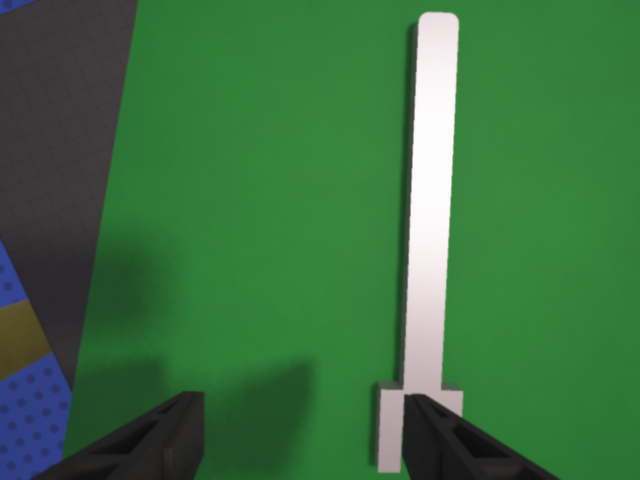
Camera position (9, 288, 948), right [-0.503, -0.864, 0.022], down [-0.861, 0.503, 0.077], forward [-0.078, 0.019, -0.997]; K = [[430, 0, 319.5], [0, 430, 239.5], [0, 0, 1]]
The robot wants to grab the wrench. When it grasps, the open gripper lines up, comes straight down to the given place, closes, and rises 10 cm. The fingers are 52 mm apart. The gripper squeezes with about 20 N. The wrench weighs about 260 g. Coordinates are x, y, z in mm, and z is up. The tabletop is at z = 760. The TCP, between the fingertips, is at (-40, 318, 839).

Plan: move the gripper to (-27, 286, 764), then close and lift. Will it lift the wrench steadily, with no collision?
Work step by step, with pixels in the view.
Open fingertips: (295, 273) and (415, 276)
Their height above the table: 4 mm
Way in: a finger hits the wrench at (418, 297).
Answer: No.
